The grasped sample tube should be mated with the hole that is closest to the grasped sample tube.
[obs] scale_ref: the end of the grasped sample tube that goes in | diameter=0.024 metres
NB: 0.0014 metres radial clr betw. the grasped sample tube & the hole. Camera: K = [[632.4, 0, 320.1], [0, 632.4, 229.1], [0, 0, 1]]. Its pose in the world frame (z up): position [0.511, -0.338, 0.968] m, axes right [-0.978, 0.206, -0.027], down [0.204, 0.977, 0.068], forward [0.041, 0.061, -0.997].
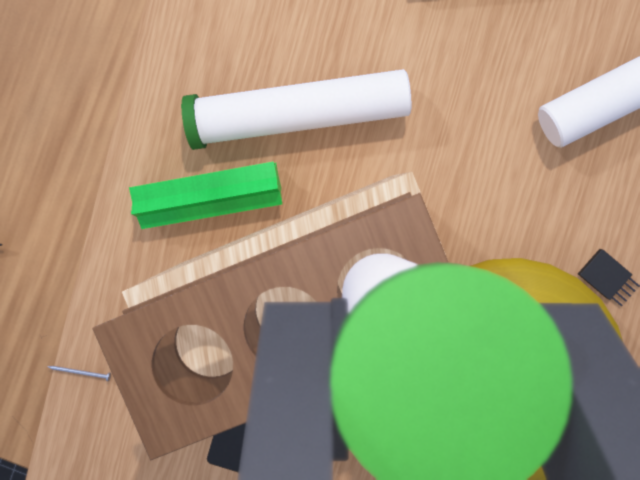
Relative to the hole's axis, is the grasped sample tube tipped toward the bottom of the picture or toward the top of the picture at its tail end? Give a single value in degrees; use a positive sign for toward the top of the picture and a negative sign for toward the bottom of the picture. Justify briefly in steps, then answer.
Tip at (381, 292)
50 mm back along its center line: (397, 313)
If it were straight, that would be at (397, 330)
The difference has a component of 16.1 px toward the top of the picture
At about 4.38 px/mm, that's 16.1 / 4.38 = 3.7 mm
Its tail end leans asin(3.7 / 50) = 4° that way, so its tip points toward the bottom of the picture
Answer: 4
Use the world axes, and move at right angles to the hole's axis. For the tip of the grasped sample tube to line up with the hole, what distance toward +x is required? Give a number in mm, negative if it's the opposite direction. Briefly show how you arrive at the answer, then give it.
Move to the right ≈ -0.3 mm, along [-0.98, 0.21, 0.00]
Move toward the bottom of the picture ≈ 0.7 mm, along [0.21, 0.98, 0.00]
x: -0.3 × -0.98 + 0.7 × 0.21 = 0.4 mm
Answer: 0.4
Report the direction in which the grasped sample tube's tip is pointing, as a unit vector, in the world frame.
[0.02, 0.07, -1.00]
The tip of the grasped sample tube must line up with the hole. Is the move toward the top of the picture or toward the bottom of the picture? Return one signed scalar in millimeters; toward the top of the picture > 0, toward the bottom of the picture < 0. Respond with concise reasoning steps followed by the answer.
Tip at (381, 292), hole at (378, 289)
Gap along the axis ≈ 10.0 mm
Pushed straight in, it lands at (379, 287)
Its miss has a component of 2.0 px toward the top of the picture
Scale that way ≈ 3.1 px/mm
Offset = 2.0 / 3.1 = 0.6 mm
Answer: -0.6
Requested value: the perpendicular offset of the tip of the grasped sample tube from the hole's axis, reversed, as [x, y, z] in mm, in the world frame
[0.4, 0.6, 0.0]
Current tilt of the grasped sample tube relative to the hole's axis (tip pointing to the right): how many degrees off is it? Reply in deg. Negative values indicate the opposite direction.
0
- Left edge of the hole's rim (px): (337, 289)
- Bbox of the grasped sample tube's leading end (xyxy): [346, 257, 417, 328]
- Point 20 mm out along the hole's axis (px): (383, 301)
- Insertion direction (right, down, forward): [0.03, -0.07, 1.00]
